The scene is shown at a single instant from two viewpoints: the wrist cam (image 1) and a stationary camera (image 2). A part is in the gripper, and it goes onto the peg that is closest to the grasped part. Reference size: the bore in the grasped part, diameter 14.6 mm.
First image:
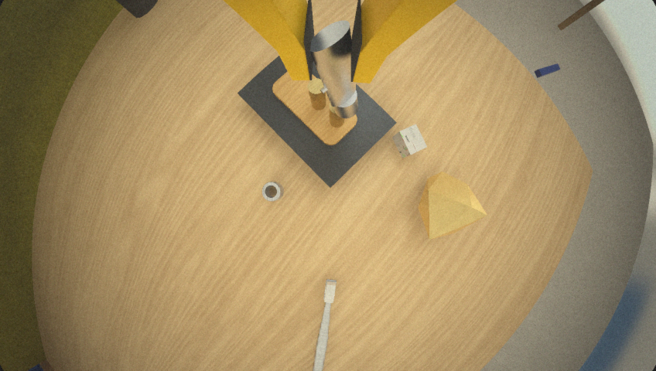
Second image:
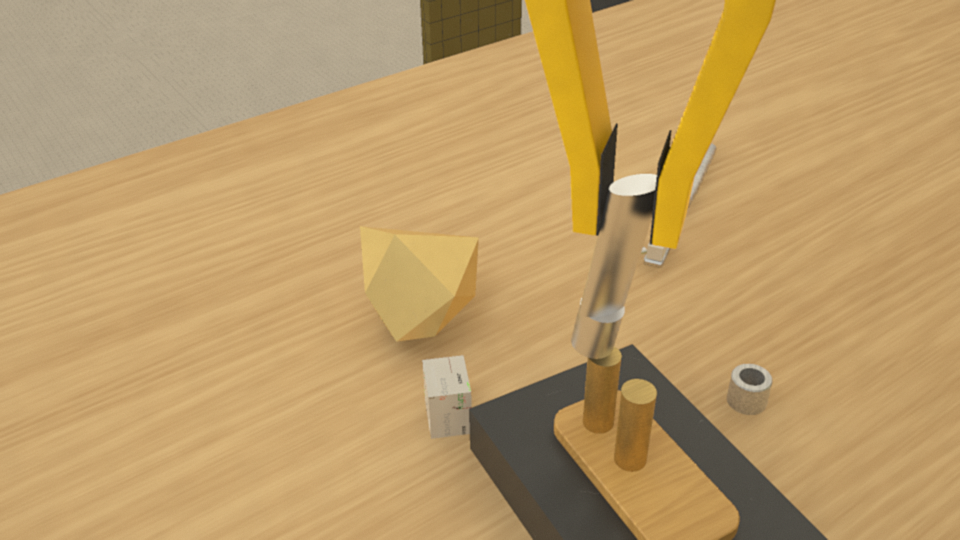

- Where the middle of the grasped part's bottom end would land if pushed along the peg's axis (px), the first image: (345, 108)
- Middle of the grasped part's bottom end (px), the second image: (592, 342)

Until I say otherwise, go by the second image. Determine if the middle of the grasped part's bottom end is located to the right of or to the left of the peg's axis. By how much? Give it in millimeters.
5.4 mm left

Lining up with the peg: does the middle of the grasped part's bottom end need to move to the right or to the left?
Right
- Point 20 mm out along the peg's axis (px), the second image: (608, 317)
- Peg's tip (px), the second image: (604, 355)
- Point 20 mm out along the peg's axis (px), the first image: (338, 95)

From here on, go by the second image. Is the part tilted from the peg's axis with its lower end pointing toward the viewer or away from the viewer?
Away

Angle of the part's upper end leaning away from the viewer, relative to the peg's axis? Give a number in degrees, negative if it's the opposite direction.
-4
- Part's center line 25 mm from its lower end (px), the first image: (342, 92)
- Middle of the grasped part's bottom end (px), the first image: (346, 107)
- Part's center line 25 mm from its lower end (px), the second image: (604, 299)

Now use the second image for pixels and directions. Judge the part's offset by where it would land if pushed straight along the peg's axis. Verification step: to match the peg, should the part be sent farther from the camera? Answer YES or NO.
NO
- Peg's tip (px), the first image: (338, 105)
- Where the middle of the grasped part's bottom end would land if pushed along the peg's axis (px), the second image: (591, 348)
